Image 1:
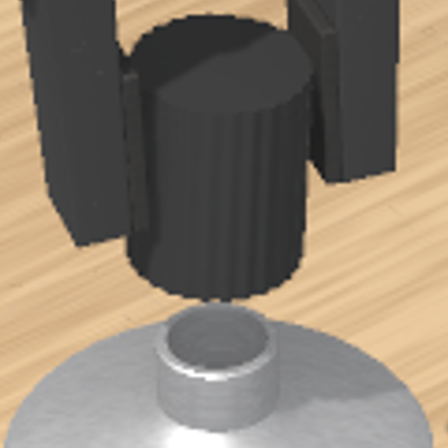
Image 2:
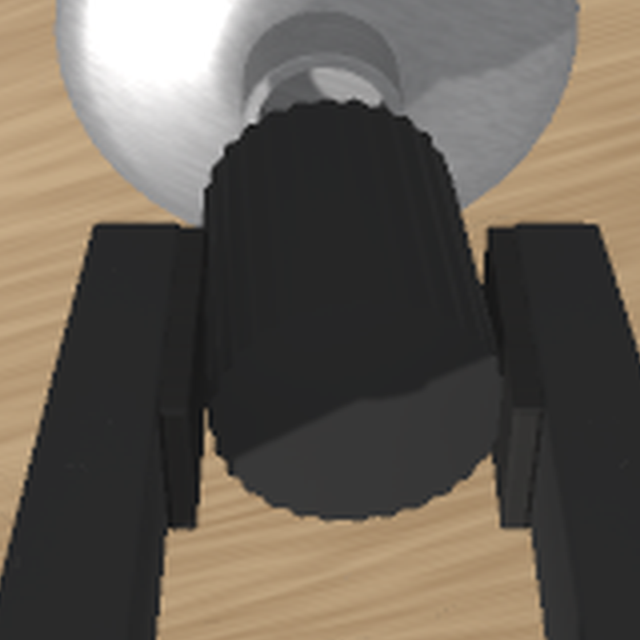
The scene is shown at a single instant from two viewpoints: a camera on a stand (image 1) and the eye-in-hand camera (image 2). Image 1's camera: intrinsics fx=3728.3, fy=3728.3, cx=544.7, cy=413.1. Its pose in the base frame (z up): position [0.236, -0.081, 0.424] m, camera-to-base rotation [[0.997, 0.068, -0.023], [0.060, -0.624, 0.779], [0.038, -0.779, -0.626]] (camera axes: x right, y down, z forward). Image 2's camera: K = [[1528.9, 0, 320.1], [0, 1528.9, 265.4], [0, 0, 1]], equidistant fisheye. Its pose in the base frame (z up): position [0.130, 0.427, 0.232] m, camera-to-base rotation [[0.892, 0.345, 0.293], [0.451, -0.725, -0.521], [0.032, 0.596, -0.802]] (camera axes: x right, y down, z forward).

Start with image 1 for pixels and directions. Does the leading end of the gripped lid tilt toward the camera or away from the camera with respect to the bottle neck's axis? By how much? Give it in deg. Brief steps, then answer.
If it were straight, the gripped lid would be seen about 54° from end-on
It's seen about 54° from end-on
Its tail end leans 54 - 54 = 0°
=> 0 deg
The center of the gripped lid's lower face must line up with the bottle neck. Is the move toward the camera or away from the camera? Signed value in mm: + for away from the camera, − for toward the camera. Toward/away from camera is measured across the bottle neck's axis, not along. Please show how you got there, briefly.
Image 1: leading end at (214, 249), bottle neck at (217, 338)
Image 2: leading end at (328, 206), bottle neck at (324, 126)
Let g be the gap along the axis, d the offset away from image 1's camera, and s the offset to the right in image 1
s ≈ -0.1 mm
In image 1 it looks 12.9 mm out along the axis: 0.79 g + 0.61 d = 12.9
In image 2 it looks 8.2 mm out along the axis: 0.52 g - 0.79 d + 0.32 s = 8.2
Solving: g = 16.2 mm, d = 0.2 mm
=> -0.2
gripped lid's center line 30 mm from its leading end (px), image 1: (220, 74)
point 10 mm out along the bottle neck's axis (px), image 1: (216, 283)
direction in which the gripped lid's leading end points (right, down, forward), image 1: [-0.08, 0.79, 0.61]
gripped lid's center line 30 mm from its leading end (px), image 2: (357, 403)
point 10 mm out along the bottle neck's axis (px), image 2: (327, 176)
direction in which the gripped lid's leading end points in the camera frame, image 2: [-0.08, -0.60, 0.80]
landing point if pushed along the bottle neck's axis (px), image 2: (323, 124)
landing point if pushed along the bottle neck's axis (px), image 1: (216, 337)
